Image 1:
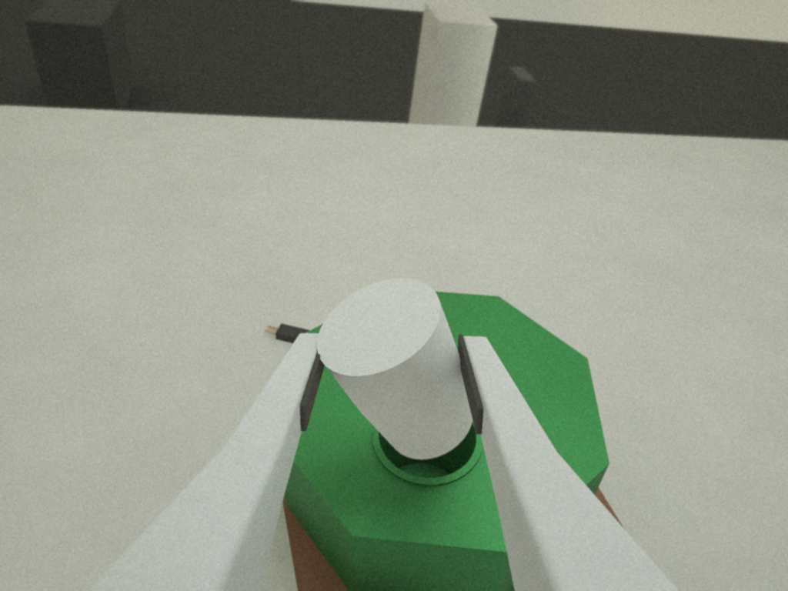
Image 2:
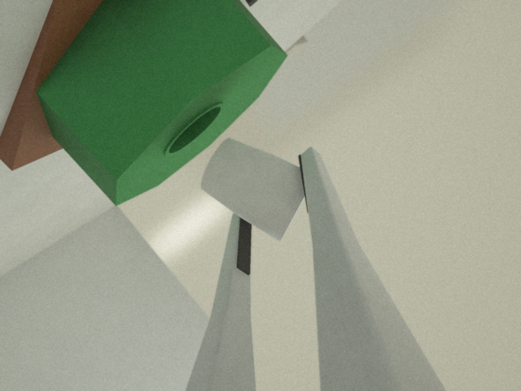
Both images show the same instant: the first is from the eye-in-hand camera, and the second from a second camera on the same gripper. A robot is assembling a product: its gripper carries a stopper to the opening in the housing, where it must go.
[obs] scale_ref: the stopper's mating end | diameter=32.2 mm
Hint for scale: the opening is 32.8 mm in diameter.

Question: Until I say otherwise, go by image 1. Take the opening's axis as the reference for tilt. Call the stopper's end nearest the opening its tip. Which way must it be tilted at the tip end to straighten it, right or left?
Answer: left
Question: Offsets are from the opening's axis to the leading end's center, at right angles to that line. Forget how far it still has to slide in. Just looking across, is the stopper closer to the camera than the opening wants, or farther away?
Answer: closer
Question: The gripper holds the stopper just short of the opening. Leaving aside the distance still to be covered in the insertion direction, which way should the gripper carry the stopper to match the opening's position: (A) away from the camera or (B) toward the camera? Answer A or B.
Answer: A
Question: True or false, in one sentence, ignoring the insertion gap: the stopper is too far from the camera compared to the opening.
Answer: False, it is not too far from the camera.
